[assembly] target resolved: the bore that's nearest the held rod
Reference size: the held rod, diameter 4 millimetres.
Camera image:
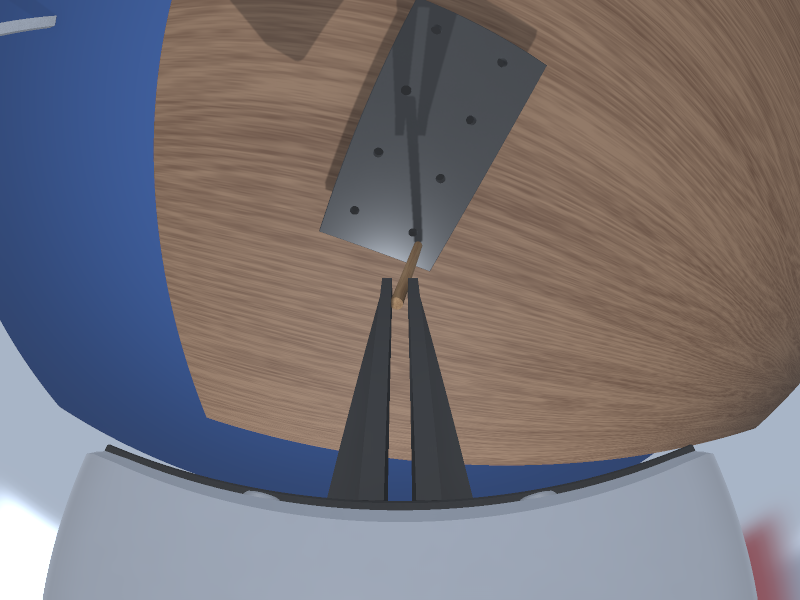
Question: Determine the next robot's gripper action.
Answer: Tilt the held rod's tail end 8° right and 12° to the far side, pivoting on its tip. Move the held rod 2 mm left and 6 mm to the near side. Then slide it straight in.
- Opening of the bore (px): (412, 232)
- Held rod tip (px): (418, 245)
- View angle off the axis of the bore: 26°
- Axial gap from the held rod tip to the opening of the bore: 2 mm
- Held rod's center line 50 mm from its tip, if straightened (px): (424, 316)
